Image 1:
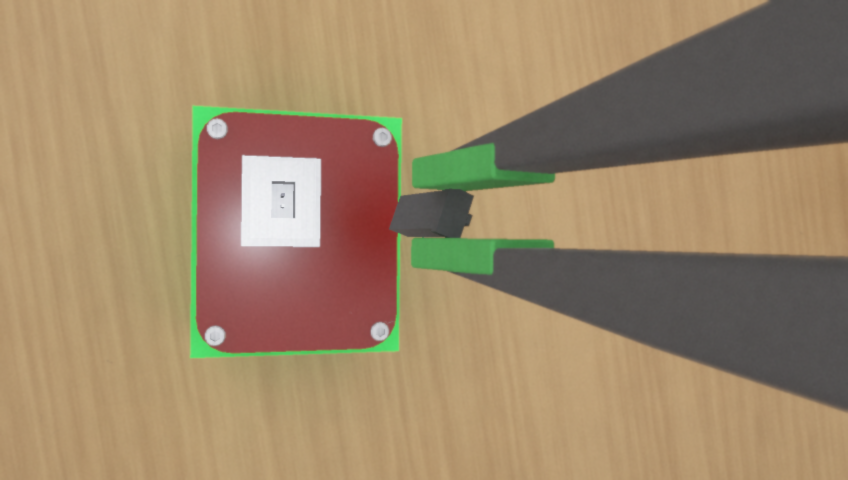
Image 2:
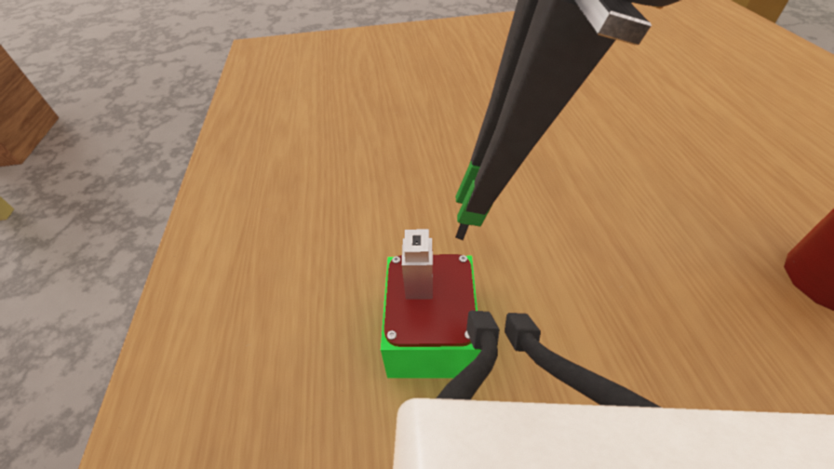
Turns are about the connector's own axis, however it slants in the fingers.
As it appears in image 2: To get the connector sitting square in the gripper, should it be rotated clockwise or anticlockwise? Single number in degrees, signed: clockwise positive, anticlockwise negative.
-20
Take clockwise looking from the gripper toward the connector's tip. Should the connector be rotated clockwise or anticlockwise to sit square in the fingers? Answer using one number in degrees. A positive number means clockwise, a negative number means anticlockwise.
-20
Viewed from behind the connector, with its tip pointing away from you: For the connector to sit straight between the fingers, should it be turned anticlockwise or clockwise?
anticlockwise
